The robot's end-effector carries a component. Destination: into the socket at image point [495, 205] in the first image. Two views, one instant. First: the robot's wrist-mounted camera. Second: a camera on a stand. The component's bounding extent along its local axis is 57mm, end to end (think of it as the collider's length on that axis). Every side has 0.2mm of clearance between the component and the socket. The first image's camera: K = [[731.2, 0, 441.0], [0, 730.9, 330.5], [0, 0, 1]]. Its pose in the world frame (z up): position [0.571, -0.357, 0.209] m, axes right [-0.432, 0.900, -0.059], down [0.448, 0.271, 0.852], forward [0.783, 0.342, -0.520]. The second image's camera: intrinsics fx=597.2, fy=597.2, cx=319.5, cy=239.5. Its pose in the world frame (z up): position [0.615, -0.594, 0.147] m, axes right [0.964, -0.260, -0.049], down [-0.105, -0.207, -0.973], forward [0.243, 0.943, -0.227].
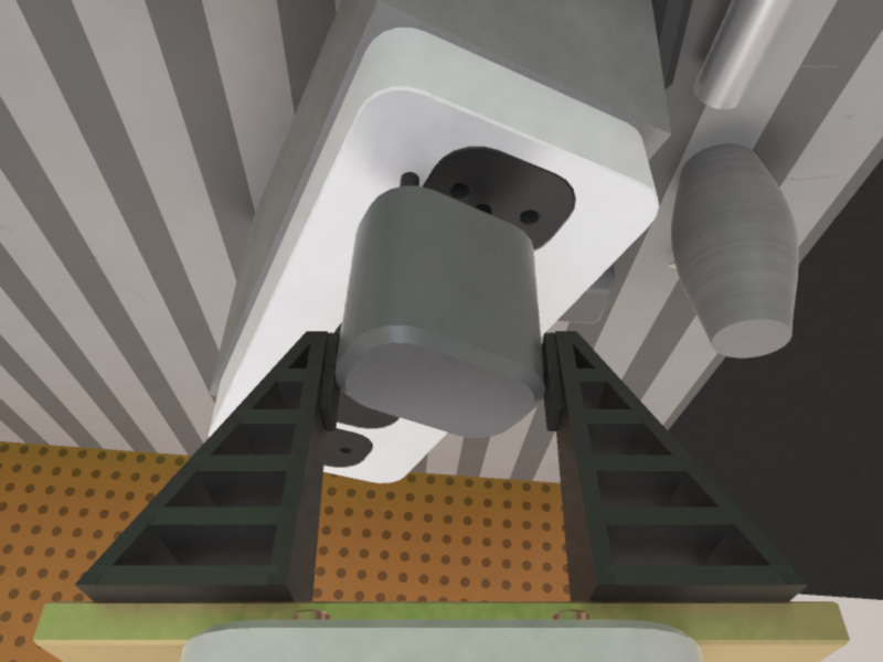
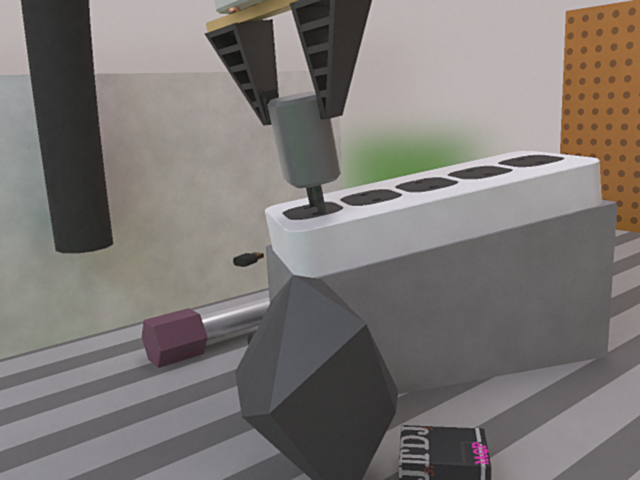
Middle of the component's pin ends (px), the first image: (446,194)
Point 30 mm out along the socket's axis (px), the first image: (501,300)
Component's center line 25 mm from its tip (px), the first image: (444,270)
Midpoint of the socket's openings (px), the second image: (312,210)
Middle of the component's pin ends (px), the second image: (318,210)
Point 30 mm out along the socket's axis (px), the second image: (302,153)
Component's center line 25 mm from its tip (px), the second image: (308,161)
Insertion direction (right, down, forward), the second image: [0.17, 0.95, 0.26]
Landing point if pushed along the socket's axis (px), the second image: (318,214)
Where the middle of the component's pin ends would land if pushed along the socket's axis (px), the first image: (446,187)
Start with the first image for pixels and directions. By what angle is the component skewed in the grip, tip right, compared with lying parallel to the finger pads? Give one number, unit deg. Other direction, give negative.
+1
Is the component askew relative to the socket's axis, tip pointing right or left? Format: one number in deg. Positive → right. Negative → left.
+1
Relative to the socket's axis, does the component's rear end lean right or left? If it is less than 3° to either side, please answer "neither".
neither
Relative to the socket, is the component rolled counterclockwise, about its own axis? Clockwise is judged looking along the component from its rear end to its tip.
No
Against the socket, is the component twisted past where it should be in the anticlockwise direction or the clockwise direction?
clockwise
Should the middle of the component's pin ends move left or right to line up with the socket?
Right
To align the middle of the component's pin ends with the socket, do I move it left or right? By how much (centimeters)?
1.1 cm right
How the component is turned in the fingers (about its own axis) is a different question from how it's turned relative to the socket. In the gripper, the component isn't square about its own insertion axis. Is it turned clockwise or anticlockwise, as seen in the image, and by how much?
clockwise, 28°
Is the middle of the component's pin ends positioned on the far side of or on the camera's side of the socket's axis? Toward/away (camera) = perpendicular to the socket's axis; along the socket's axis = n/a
Camera's side
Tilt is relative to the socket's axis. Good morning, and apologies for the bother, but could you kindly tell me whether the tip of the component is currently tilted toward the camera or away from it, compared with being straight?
Away
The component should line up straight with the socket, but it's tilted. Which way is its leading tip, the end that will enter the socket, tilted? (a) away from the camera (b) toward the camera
a
